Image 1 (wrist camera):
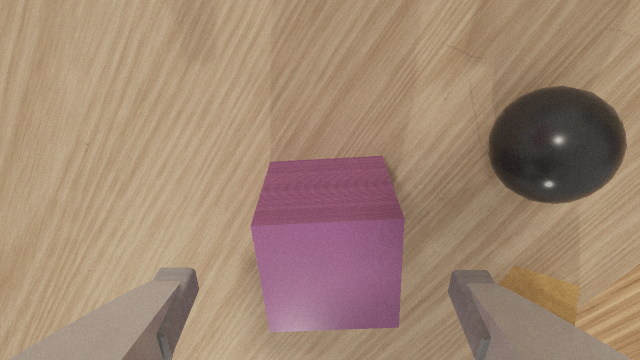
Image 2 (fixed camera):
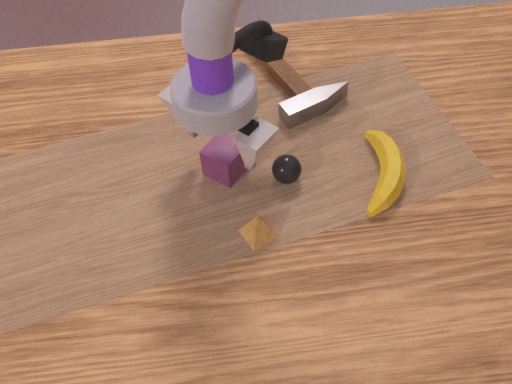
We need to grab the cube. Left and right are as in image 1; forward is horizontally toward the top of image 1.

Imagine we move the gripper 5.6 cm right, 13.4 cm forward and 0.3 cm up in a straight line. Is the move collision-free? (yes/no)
yes
